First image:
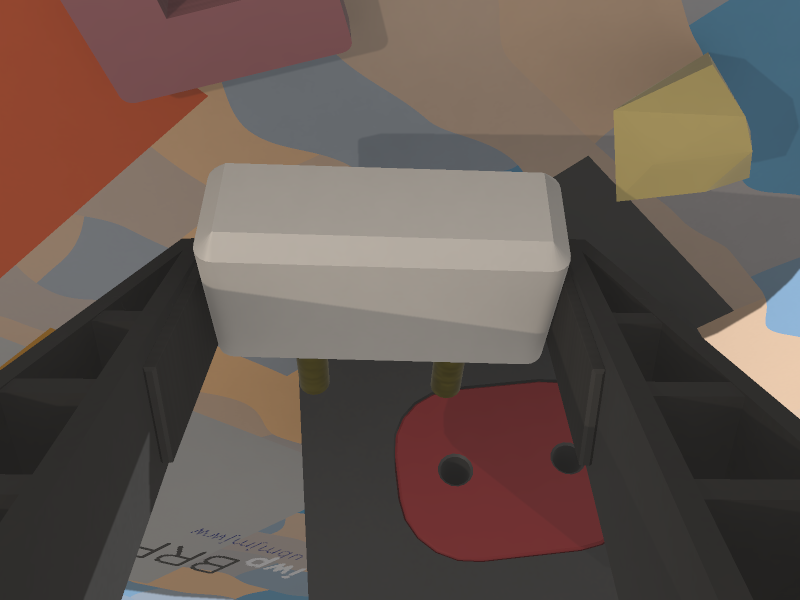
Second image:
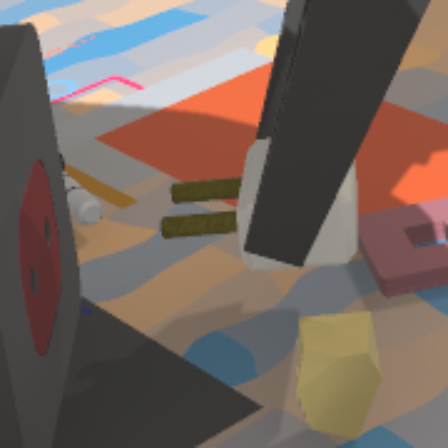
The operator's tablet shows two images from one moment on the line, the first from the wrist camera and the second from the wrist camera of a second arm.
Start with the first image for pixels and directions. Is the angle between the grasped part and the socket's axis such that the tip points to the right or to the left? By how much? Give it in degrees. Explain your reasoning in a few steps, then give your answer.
Tip at (380, 385)
30 mm back along its center line: (383, 252)
If it were straight, that would be at (375, 251)
The difference has a component of 7.6 px to the right
At about 8.59 px/mm, that's 7.6 / 8.59 = 0.9 mm
Its tail end leans asin(0.9 / 30) = 2° that way, so its tip points to the left
So: 2° left

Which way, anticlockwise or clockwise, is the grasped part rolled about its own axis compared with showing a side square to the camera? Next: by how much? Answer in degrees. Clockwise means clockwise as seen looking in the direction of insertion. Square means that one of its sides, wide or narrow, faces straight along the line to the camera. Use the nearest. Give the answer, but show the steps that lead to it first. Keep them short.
Across its tip, its midline runs from (300, 383) to (459, 387)
Square to the camera, that would run from (300, 383) to (459, 386)
So it's rolled about 0°
So: 0°

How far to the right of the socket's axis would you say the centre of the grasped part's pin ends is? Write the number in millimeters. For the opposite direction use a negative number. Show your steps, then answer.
Tip at (380, 385), socket at (512, 463)
Gap along the axis ≈ 22.4 mm
Pushed straight in, it lands at (382, 453)
Its miss has a component of 129.8 px to the left
Scale that way ≈ 6.01 px/mm
Offset = 129.8 / 6.01 = 21.6 mm
So: -21.6

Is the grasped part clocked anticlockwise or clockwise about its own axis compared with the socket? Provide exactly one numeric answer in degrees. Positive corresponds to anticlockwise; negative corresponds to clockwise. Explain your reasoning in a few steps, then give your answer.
Across its tip, its midline runs from (300, 383) to (459, 387)
Matched to the socket, that would run from (300, 391) to (458, 378)
So it's rolled about 7° clockwise
So: -7
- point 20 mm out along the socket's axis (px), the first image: (527, 404)
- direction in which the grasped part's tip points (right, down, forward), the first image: [-0.03, 0.60, 0.80]
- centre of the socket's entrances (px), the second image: (41, 255)
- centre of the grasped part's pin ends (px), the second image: (167, 210)
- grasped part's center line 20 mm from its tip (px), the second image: (264, 201)
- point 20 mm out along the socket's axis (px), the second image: (144, 245)
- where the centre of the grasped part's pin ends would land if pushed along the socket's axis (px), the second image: (58, 221)

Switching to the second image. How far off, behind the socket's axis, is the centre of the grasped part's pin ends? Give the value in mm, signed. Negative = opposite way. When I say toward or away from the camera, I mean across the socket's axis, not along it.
20.7

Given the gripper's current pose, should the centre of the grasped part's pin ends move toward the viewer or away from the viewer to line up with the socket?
toward
